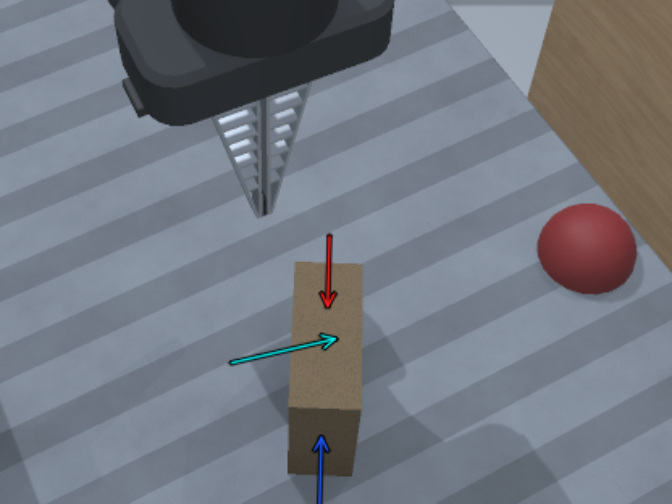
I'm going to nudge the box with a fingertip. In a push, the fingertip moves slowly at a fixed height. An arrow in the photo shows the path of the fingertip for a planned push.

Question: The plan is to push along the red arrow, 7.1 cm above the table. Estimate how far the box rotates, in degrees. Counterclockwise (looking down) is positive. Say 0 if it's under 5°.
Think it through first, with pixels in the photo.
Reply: The push goes from [329, 235] to [327, 306].
In the photo, it goes mostly down.
The center of mass is at [324, 372]. Projected to the push's height, it's at [325, 348].
The push's line passes through the center of mass.
Pushing down, through the center of mass, slides it with almost no turn.
Answer: 0
